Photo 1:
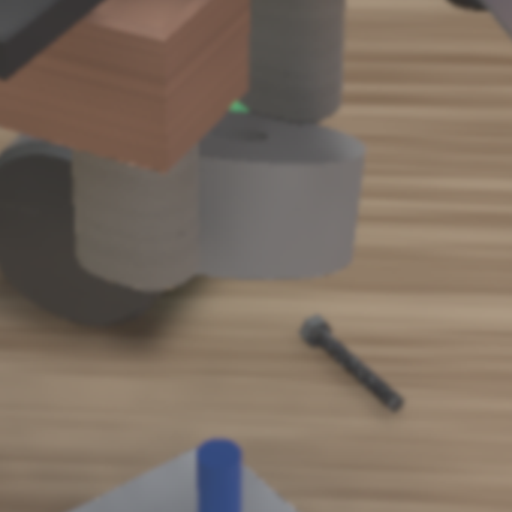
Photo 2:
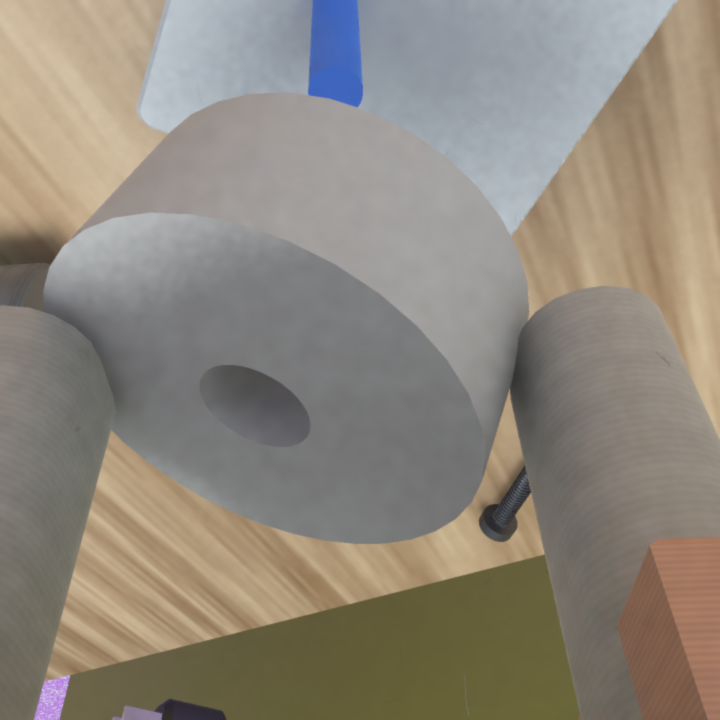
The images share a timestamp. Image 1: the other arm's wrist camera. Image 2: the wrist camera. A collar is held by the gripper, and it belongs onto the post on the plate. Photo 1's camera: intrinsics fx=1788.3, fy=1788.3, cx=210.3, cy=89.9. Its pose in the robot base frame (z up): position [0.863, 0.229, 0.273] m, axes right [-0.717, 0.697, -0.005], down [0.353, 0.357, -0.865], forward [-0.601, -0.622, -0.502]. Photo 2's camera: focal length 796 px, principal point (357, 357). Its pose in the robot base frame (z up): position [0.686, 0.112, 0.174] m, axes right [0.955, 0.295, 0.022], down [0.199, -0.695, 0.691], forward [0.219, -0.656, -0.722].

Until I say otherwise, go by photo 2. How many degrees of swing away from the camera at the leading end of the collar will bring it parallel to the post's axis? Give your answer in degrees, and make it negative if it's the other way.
5
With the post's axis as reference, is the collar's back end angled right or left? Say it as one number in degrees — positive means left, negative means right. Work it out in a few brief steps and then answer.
Leading end at (326, 279)
10 mm back along its center line: (288, 346)
If it were straight, that would be at (326, 346)
The difference has a component of 37.7 px left
At about 10.6 px/mm, that's 37.7 / 10.6 = 3.6 mm
Its back end leans asin(3.6 / 10) = 21° that way, so its leading end points right
Final answer: 21
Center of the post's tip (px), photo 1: (219, 453)
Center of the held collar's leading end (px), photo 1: (221, 242)
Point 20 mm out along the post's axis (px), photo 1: (218, 360)
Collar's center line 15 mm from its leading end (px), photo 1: (232, 150)
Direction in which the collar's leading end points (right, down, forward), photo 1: [-0.11, 0.98, 0.17]
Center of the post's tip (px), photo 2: (335, 92)
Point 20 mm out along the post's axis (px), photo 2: (336, 165)
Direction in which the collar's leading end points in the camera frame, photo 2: [0.34, -0.70, 0.63]
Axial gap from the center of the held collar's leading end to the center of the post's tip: 43.0 mm
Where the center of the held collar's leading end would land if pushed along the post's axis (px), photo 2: (328, 91)
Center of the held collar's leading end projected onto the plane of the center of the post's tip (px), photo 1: (222, 449)
